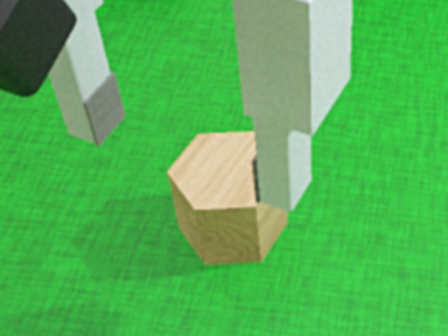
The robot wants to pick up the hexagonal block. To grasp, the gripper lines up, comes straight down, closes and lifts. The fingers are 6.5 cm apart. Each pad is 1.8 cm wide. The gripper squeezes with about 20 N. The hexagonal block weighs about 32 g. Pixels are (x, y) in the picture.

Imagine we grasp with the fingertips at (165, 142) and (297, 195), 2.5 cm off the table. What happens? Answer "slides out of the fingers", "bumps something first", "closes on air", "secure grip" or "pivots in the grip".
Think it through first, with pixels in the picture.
Way in: clear.
The fingers overlap it by 1.2 cm from their tips.
Width at the pads: 4.1 cm
Once gripped, the pads press on it head-on.
Weight: about 32 g
Center of mass: (230, 198), 1.0 cm horizontally from the middle of where it's gripped
The pads can hold that.
Answer: secure grip
